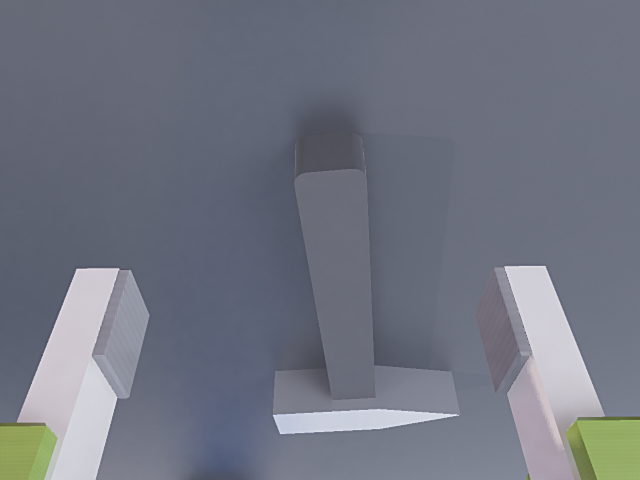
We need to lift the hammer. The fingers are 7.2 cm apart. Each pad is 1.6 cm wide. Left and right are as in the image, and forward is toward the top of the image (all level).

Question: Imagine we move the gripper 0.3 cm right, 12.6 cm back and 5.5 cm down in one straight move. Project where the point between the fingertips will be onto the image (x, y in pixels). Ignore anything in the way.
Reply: [322, 359]

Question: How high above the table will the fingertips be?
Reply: 4.0 cm

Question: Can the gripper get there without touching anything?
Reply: Yes
